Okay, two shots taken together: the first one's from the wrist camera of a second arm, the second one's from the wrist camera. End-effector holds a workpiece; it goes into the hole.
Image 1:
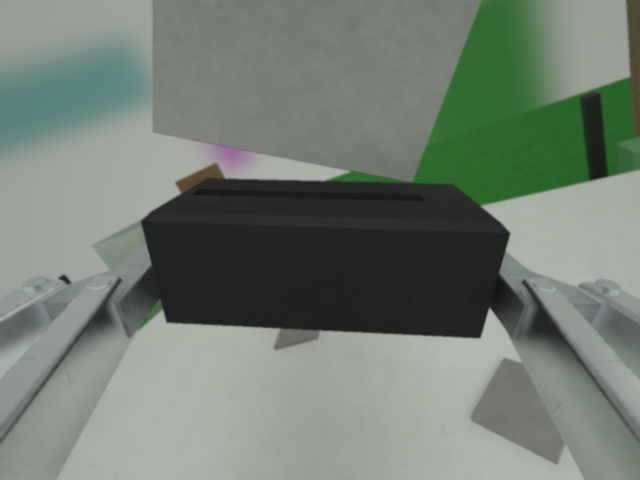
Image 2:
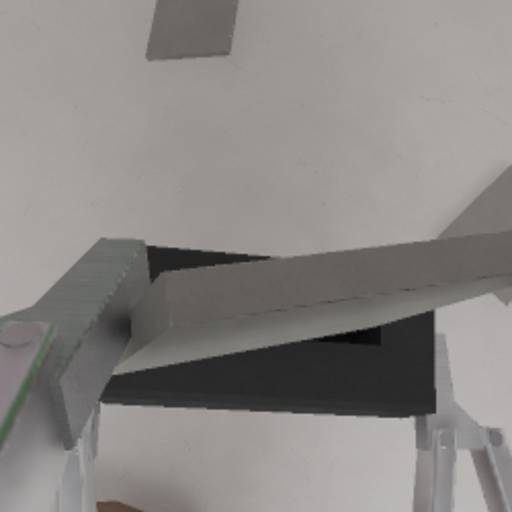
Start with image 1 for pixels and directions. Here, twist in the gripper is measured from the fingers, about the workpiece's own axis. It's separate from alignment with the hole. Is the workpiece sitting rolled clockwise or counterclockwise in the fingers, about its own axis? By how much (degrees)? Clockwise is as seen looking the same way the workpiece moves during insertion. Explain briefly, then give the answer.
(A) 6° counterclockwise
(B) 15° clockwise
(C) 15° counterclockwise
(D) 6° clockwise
Across its leading end, its midline runs from (156, 129) to (407, 179)
Square in the fingers, that would run from (169, 124) to (417, 189)
So it's rolled about 15° counterclockwise
Answer: C
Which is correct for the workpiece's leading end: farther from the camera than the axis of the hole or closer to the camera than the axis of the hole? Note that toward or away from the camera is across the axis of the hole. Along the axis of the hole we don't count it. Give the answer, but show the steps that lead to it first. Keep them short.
Leading end at (296, 157), hole at (306, 194)
Gap along the axis ≈ 12.0 mm
Pushed straight in, it lands at (297, 199)
Its miss has a component of 5.0 px closer to the camera
Scale that way ≈ 0.98 px/mm
Offset = 5.0 / 0.98 = 5.1 mm
Answer: Closer
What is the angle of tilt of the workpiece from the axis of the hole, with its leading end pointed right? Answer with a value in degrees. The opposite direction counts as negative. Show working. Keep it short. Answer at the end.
Leading end at (296, 157)
30 mm back along its center line: (321, 30)
If it were straight, that would be at (292, 27)
The difference has a component of 29.2 px right
At about 4.3 px/mm, that's 29.2 / 4.3 = 6.8 mm
Its back end leans asin(6.8 / 30) = 13° that way, so its leading end points left
Answer: -13
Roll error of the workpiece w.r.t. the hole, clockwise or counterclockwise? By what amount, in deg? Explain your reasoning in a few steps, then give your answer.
Across its leading end, its midline runs from (156, 129) to (407, 179)
Matched to the hole, that would run from (170, 124) to (417, 189)
So it's rolled about 15° counterclockwise
Answer: Counterclockwise, 15°
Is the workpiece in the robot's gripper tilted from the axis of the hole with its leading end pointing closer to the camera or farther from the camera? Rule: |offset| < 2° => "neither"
Farther
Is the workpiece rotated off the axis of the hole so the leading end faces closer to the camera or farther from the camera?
Farther
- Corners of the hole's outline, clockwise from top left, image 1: (190, 194), (200, 188), (420, 194), (425, 201)
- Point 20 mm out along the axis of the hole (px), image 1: (306, 125)
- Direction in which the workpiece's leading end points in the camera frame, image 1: [-0.24, 0.87, 0.44]
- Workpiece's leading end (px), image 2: (248, 337)
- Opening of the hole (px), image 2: (255, 324)
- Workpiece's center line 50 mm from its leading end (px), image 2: (330, 302)
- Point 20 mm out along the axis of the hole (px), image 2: (261, 309)
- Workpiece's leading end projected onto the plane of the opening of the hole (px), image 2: (245, 344)
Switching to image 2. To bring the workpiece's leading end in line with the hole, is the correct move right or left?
Right
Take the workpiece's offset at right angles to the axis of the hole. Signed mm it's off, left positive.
2.4 mm
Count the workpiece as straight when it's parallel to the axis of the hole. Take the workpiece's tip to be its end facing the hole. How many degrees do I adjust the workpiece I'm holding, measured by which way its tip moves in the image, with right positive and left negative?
13°
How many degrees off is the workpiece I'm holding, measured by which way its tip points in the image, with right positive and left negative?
-13°
